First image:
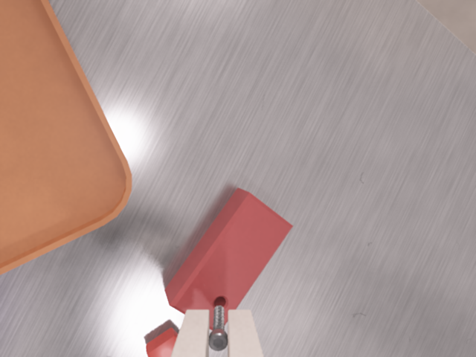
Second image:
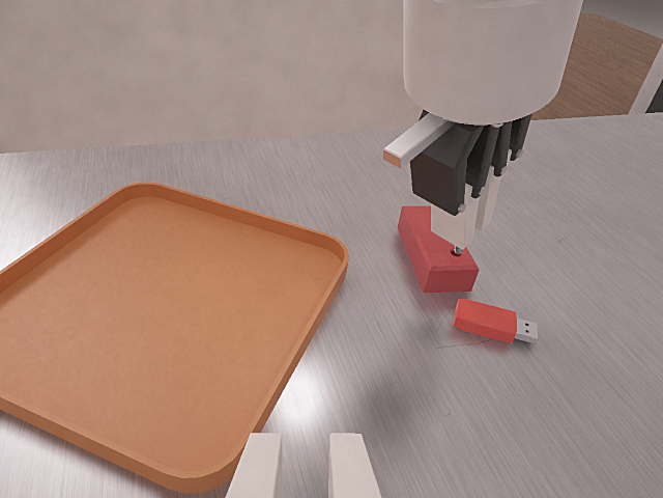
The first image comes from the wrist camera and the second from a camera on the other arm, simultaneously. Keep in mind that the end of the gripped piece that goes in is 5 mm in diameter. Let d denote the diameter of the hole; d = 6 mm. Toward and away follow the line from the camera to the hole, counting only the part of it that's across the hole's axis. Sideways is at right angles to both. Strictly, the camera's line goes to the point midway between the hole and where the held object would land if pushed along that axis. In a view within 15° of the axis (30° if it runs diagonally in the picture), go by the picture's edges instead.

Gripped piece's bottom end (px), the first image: (219, 310)
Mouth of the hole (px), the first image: (220, 303)
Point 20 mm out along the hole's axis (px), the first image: (233, 324)
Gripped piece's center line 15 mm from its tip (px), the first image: (218, 327)
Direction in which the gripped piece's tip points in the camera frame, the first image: [-0.03, -0.11, 0.99]
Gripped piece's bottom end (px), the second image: (458, 250)
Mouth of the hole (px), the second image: (456, 252)
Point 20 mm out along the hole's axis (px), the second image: (464, 225)
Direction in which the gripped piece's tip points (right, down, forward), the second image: [0.13, 0.63, 0.77]
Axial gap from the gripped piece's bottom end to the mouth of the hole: 3.1 mm
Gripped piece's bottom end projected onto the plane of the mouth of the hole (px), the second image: (457, 254)
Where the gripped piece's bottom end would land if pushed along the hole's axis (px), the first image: (217, 307)
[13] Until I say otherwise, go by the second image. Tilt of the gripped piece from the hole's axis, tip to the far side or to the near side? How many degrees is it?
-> Can't tell exactly from this view: somewhere between 6° to the far side and 42° to the far side. A closer look or another angle would help.
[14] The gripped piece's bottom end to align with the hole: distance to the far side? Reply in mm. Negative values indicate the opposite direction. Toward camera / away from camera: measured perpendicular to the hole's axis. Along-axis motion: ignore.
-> 2.1
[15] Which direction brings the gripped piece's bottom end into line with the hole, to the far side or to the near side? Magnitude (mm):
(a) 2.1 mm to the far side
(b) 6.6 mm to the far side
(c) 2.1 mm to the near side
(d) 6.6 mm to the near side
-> a
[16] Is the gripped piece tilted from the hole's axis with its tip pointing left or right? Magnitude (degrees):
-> Hard to tell from this view: probably between 2° right and 38° right. A closer look or another angle would help.
